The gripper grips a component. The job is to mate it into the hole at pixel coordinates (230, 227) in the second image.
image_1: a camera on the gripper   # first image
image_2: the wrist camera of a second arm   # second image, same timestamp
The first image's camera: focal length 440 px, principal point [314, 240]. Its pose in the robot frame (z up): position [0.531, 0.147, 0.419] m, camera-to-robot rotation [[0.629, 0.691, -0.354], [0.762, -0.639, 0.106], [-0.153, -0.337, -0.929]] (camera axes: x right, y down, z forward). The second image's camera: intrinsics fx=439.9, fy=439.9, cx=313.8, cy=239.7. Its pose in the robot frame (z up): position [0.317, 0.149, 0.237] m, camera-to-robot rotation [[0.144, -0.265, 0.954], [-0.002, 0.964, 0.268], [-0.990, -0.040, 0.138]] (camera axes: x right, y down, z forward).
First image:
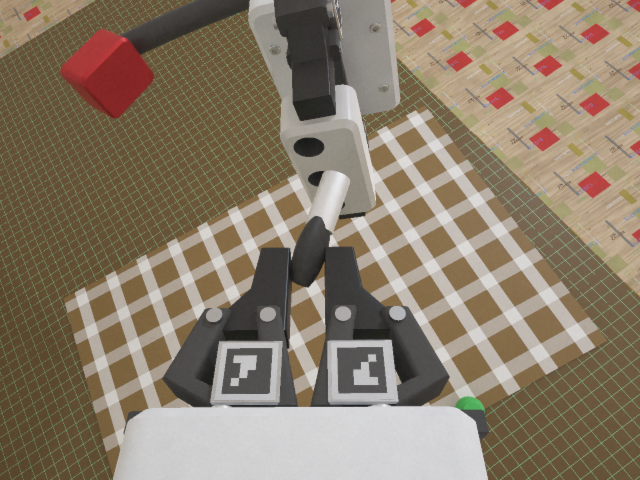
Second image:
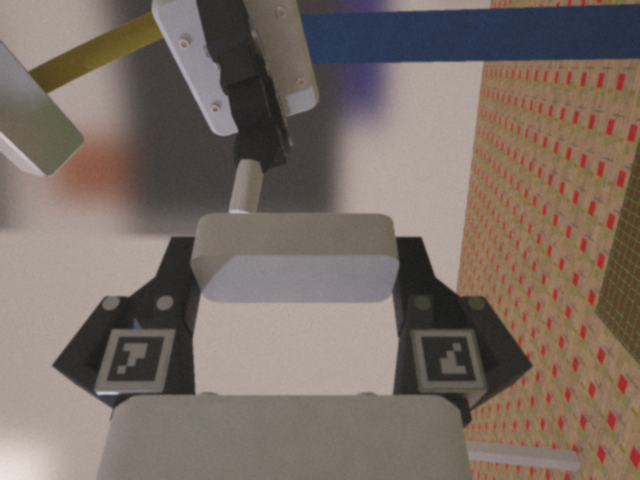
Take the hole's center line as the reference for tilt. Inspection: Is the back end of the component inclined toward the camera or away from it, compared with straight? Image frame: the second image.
The back end is inclined 24° toward the camera.
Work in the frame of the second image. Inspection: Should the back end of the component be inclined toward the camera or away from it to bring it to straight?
The back end should be inclined 24° away from the camera.
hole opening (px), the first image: [308, 147]
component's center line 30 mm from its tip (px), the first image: [308, 258]
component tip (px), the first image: [336, 176]
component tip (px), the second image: [242, 214]
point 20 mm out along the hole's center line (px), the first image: [309, 194]
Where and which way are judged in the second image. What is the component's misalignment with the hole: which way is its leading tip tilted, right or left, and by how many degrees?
Left, 3 degrees
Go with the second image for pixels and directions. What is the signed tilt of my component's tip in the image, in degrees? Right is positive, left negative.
-3°
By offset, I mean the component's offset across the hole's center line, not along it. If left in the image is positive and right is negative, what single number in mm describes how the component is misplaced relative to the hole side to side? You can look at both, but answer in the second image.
-3.3 mm
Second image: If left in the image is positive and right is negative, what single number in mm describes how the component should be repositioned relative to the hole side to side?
+3.3 mm
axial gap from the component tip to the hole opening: 13.5 mm
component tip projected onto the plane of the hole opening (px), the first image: [335, 145]
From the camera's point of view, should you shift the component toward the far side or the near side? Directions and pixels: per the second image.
The near side
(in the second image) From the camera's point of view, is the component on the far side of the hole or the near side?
The far side
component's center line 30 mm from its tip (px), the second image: [256, 139]
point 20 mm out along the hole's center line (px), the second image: [237, 183]
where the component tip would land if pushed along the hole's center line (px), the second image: [238, 244]
